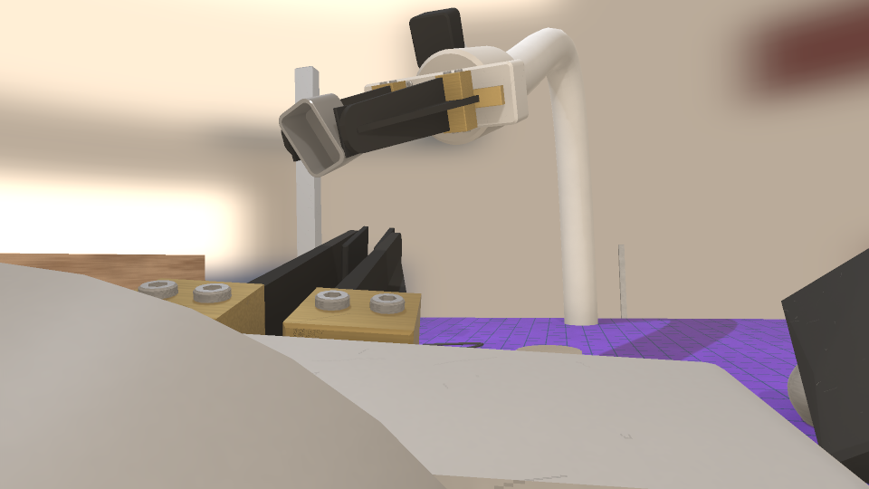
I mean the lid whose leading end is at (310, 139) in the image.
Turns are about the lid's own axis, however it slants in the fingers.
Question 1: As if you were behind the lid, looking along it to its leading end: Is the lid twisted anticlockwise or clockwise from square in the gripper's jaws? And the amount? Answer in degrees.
clockwise, 22°
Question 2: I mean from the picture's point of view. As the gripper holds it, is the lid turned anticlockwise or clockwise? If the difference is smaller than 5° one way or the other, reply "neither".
anticlockwise
